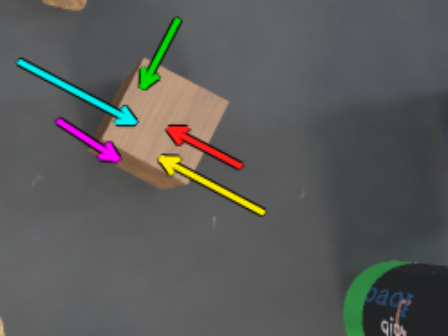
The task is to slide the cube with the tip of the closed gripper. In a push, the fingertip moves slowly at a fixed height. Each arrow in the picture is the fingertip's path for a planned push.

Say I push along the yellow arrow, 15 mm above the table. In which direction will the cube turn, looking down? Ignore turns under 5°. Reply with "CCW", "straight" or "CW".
CW
